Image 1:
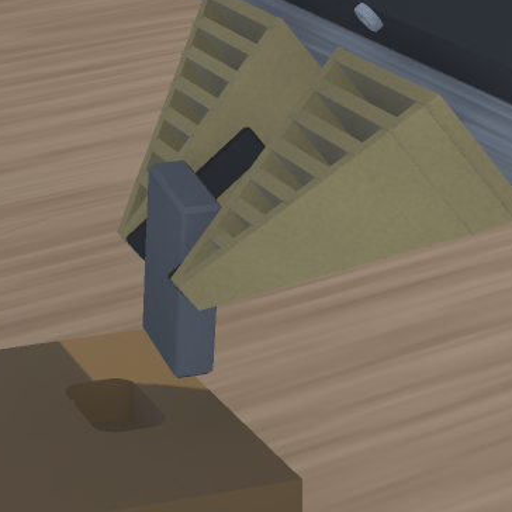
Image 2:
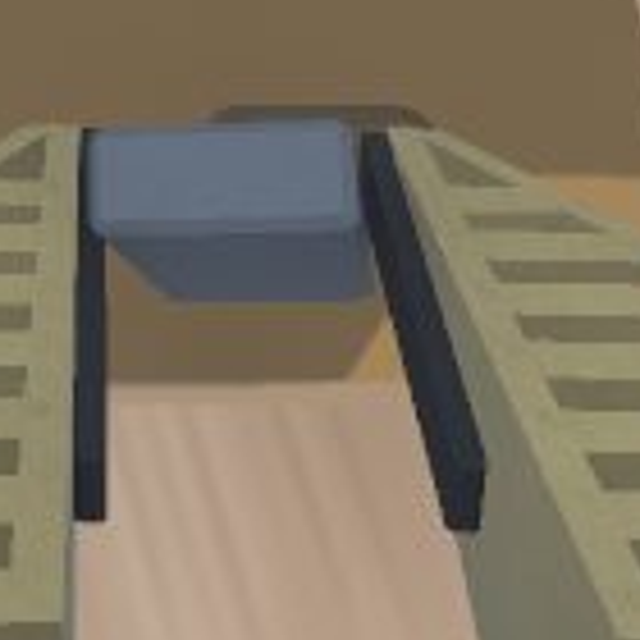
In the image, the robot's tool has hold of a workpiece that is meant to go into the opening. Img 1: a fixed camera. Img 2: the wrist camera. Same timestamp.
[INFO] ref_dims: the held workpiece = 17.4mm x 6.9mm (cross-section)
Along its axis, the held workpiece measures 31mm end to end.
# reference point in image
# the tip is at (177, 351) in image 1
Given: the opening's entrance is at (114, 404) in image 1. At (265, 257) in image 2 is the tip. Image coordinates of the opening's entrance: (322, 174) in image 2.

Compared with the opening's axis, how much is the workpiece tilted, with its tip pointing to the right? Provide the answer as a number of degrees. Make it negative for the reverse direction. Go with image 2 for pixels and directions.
11
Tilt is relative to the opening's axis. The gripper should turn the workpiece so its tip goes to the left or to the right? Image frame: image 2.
So the tip goes to the left.
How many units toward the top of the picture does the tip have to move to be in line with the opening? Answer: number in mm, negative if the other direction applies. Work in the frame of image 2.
8.8
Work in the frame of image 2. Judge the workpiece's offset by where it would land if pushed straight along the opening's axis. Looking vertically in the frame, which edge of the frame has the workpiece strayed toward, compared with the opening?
The bottom edge
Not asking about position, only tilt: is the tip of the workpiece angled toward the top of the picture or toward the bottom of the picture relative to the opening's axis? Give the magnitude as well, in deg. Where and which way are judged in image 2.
0 degrees
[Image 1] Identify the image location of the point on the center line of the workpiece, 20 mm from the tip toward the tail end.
(181, 245)
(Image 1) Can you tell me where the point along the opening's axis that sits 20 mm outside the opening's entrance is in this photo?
(110, 292)
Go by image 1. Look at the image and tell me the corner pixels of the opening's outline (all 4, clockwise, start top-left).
(58, 386), (127, 375), (173, 423), (100, 435)
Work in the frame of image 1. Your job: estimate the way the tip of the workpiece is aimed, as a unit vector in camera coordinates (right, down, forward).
[-0.02, 0.91, 0.42]
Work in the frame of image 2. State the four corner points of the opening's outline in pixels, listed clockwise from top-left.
(195, 105), (436, 105), (458, 247), (203, 246)
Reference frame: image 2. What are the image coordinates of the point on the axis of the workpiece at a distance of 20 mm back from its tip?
(237, 209)
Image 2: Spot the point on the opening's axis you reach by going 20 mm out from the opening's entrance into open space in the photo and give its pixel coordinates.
(356, 120)
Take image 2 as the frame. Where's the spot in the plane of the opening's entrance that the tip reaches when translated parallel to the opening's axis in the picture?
(253, 277)
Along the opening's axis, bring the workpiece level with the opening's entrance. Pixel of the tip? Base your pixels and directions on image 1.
(178, 411)
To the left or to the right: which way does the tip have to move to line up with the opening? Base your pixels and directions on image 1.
Left
